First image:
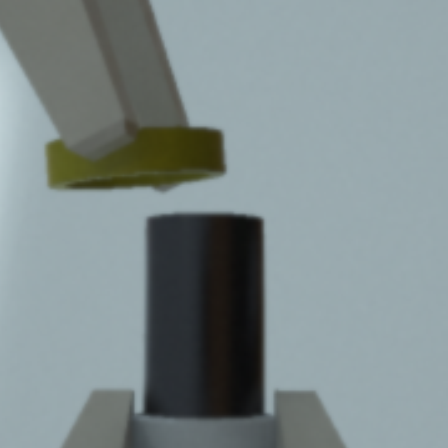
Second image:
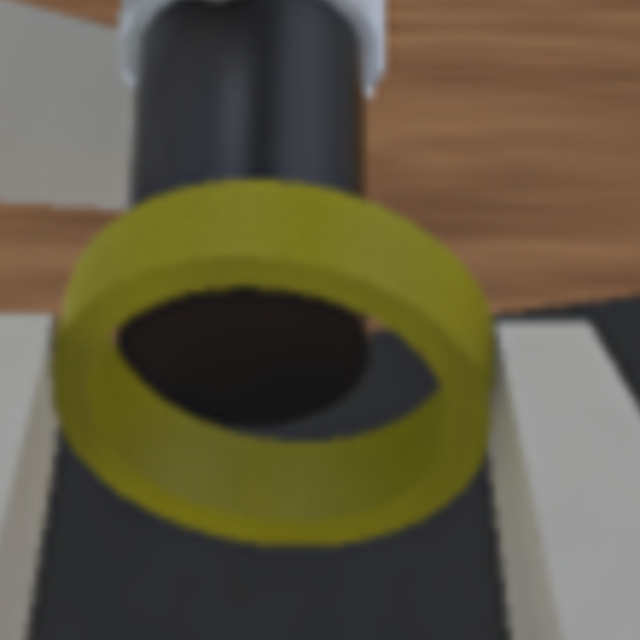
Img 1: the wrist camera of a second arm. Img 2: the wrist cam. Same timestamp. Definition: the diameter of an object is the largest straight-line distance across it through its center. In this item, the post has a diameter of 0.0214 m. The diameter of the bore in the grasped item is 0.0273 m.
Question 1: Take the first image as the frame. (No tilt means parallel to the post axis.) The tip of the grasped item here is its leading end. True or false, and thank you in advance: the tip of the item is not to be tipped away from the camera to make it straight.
True
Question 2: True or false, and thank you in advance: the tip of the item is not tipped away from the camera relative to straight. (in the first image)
False
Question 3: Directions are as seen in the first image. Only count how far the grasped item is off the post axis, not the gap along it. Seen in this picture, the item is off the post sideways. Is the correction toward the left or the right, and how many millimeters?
Toward the right, 12 mm
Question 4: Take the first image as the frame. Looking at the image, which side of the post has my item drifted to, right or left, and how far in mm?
Left, 12 mm
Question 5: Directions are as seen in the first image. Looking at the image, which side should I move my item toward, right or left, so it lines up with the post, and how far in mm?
Right, 12 mm
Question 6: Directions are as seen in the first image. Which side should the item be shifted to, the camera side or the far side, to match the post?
The camera side, 7 mm.
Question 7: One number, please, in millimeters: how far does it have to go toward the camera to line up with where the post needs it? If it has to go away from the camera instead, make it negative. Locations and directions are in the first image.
+7 mm
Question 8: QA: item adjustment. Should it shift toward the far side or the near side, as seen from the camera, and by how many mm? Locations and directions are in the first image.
Near side, 7 mm
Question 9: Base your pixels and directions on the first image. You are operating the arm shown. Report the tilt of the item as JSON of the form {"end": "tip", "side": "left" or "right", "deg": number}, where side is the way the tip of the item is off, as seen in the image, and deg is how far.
{"end": "tip", "side": "right", "deg": 5}
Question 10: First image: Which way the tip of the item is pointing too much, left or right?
It points too much to the right.
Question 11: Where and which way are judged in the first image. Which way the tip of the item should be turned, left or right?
It should be turned to the left.
